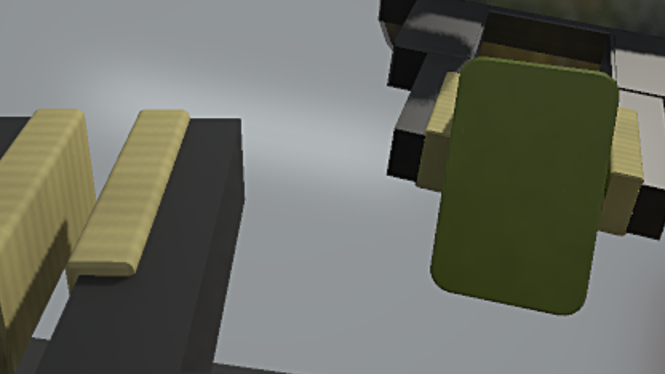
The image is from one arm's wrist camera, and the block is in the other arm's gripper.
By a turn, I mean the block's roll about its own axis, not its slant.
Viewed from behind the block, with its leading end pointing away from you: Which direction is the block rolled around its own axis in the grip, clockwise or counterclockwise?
Clockwise
